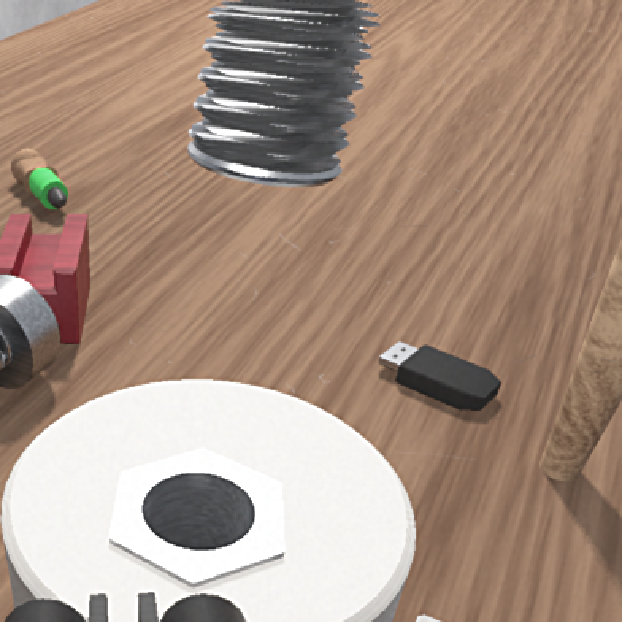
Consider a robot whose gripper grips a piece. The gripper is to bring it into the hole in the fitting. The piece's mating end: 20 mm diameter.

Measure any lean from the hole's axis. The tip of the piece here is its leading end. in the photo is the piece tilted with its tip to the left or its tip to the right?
left

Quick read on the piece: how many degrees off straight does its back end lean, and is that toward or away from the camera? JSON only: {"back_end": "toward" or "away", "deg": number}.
{"back_end": "away", "deg": 7}

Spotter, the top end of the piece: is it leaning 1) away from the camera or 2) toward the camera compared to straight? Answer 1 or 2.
1

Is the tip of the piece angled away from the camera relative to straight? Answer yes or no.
no

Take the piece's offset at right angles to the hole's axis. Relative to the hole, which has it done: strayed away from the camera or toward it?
toward

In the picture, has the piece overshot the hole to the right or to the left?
It has overshot to the right.
